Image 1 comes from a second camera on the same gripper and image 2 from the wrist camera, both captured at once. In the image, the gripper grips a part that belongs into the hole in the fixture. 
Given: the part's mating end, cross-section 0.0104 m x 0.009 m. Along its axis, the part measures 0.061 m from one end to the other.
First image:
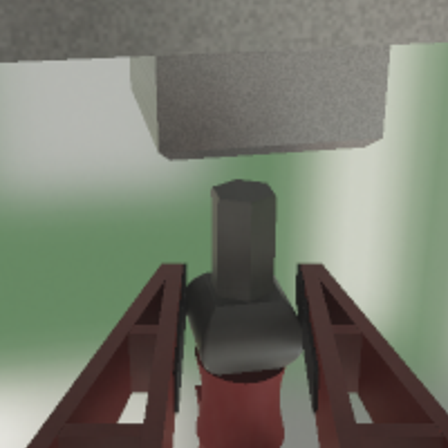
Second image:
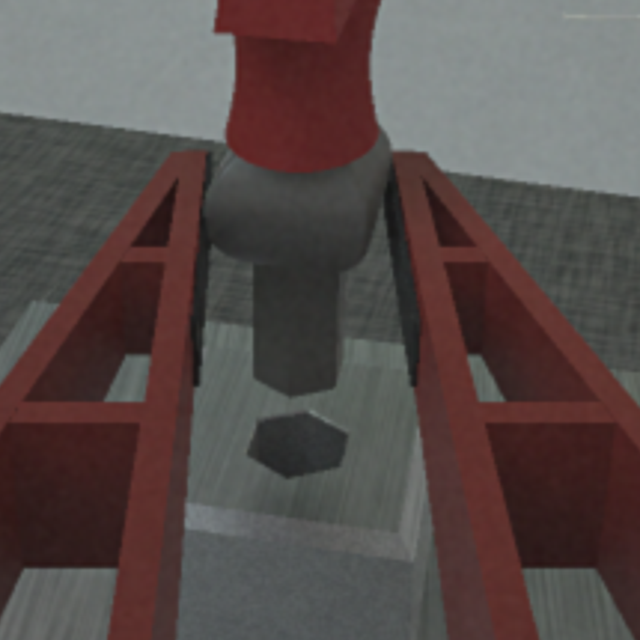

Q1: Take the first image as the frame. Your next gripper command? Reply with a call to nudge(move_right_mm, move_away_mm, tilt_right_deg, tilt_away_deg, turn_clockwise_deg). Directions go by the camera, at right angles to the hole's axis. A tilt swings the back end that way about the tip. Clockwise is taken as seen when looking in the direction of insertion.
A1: nudge(-0.1, 0.4, 0, 0, 0)
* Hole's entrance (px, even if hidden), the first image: [244, 127]
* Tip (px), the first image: [243, 190]
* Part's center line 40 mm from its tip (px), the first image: [240, 410]
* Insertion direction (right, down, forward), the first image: [0.00, -0.90, -0.43]
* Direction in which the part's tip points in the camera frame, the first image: [0.00, -0.90, -0.43]
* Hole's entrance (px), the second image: [297, 442]
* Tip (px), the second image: [298, 371]
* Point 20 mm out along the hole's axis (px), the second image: [299, 287]
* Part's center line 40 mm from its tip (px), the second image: [303, 22]
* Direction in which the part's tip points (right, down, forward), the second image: [0.00, 0.91, 0.42]
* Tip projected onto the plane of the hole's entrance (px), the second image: [297, 444]
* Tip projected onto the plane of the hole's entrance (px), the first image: [244, 127]
